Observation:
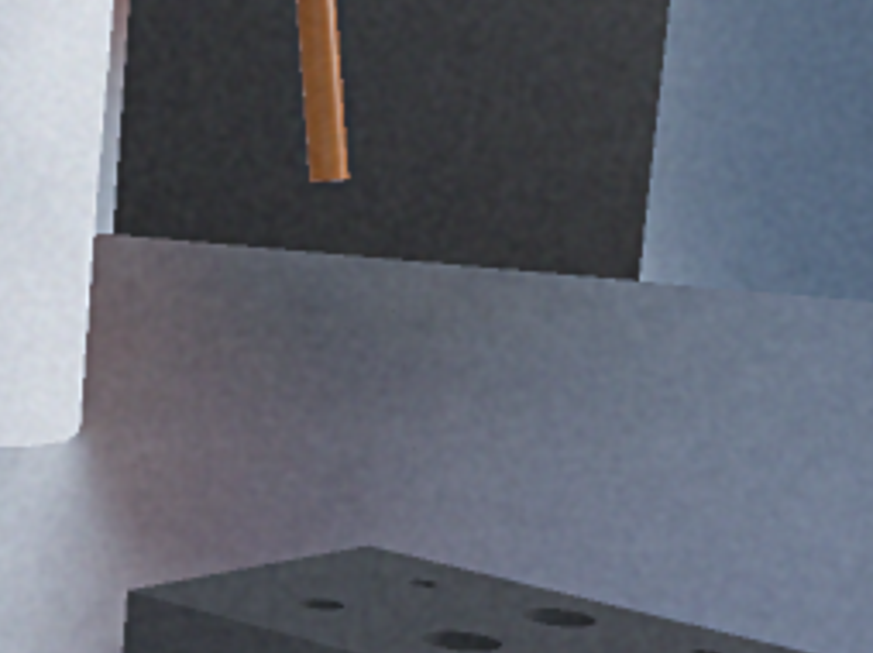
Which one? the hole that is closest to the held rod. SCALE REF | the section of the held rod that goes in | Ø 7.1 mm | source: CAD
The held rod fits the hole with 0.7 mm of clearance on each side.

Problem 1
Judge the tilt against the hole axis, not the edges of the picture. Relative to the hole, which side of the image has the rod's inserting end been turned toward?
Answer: Right
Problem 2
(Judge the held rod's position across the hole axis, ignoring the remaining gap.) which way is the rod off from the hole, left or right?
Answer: left
